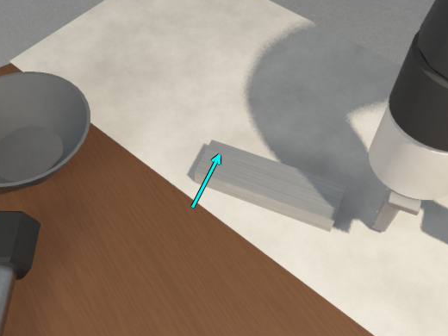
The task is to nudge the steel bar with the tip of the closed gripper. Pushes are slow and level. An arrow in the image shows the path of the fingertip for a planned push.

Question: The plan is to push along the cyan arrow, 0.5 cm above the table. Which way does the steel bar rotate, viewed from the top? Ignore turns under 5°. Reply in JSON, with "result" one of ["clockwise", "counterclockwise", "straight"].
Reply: {"result": "clockwise"}
